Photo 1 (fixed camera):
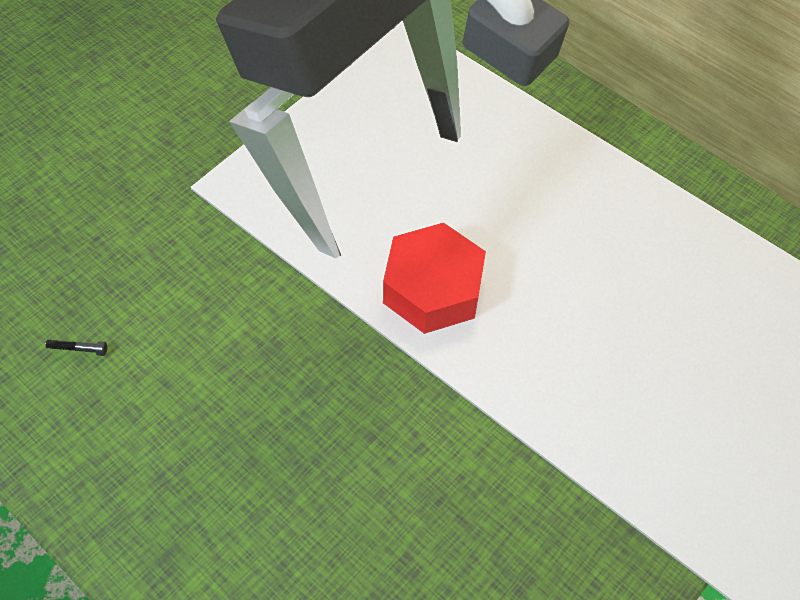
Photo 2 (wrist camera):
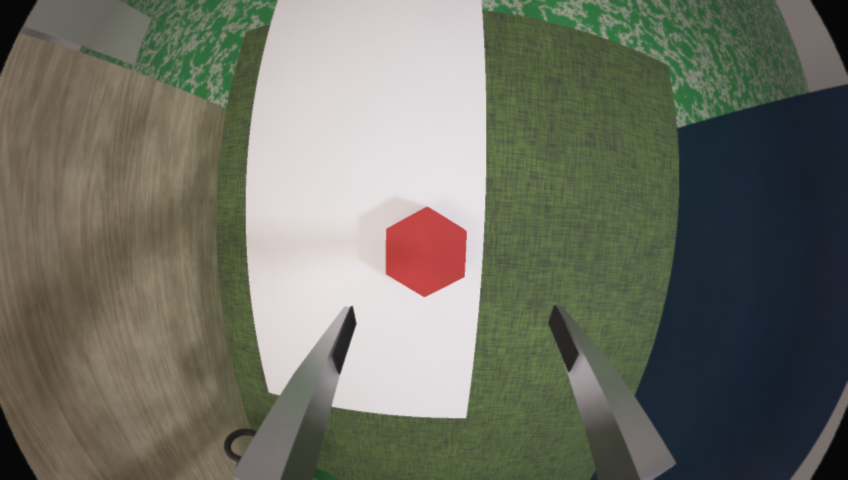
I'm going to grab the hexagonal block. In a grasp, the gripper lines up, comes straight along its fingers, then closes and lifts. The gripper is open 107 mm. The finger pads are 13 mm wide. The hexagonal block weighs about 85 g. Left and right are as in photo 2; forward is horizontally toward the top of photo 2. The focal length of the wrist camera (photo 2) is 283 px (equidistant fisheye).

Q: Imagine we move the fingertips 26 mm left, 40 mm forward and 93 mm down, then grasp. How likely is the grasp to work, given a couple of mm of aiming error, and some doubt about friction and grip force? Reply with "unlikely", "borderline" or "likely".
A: likely

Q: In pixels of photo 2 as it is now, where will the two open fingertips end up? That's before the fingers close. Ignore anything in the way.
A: [354, 227] and [481, 228]

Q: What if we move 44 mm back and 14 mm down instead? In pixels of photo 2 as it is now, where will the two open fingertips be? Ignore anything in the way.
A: [366, 369] and [533, 368]

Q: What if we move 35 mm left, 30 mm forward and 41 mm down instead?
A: [321, 248] and [481, 249]
